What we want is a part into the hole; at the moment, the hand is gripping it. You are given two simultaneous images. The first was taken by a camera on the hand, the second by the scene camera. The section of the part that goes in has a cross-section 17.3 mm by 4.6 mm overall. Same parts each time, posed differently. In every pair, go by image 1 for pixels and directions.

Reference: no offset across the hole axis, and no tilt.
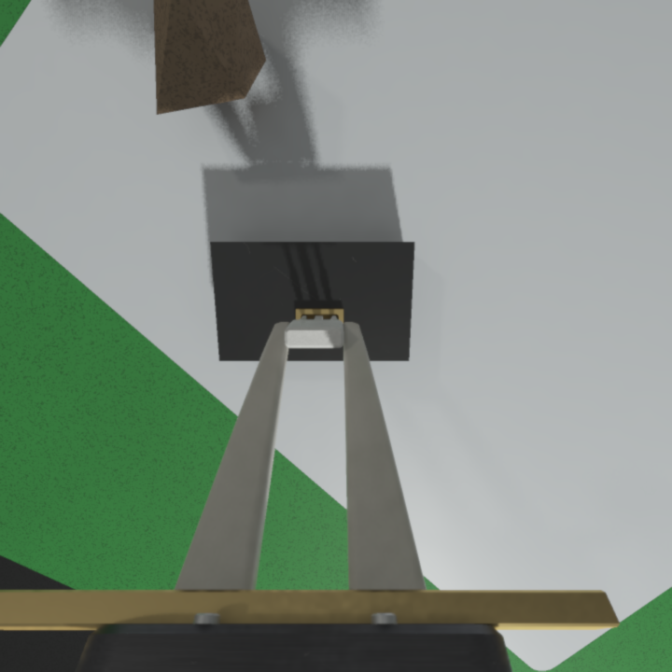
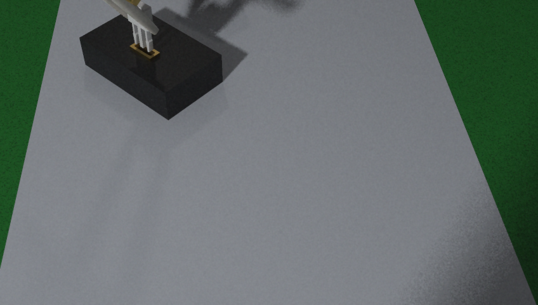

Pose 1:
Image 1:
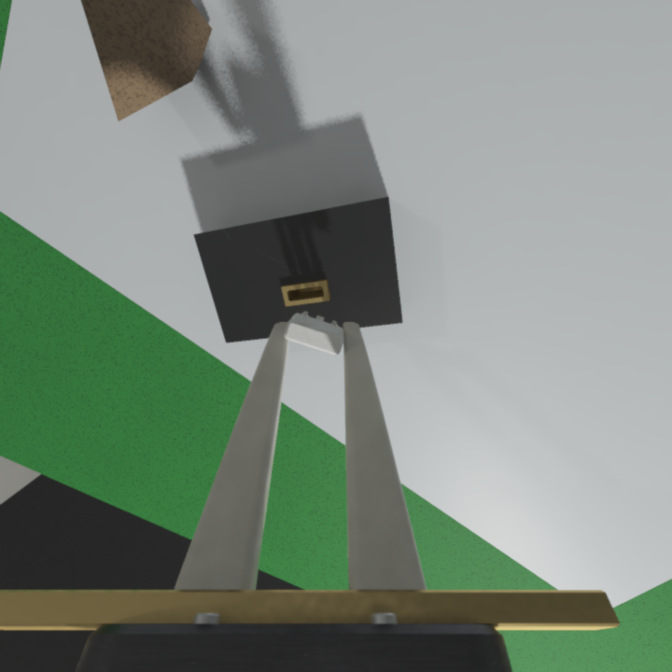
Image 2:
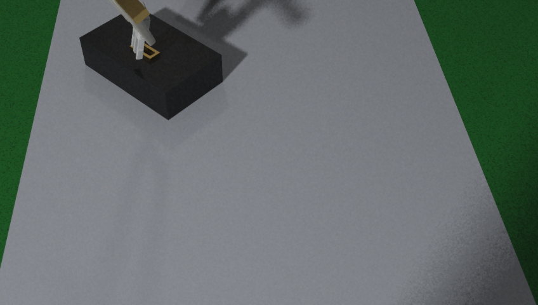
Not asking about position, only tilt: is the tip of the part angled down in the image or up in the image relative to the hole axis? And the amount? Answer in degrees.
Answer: 8° down

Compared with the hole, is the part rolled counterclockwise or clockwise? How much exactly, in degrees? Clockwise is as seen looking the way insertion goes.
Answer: 28° clockwise

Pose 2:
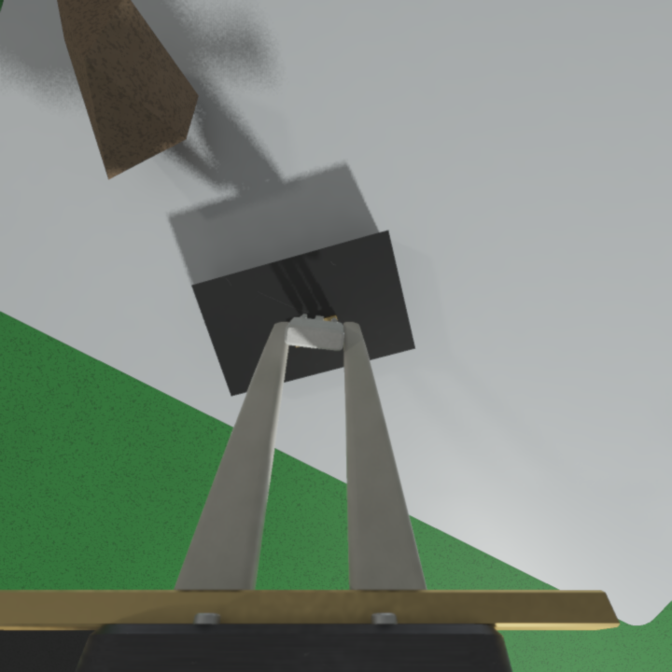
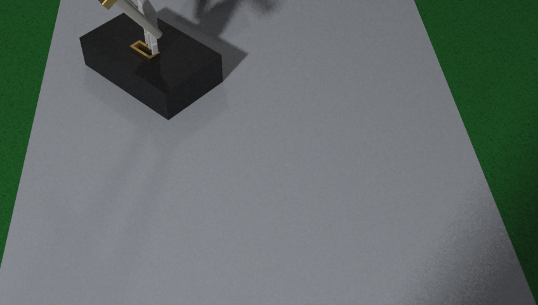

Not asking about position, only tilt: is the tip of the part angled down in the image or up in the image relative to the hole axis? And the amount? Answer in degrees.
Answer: 0°

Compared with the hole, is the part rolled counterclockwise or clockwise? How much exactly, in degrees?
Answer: 22° clockwise
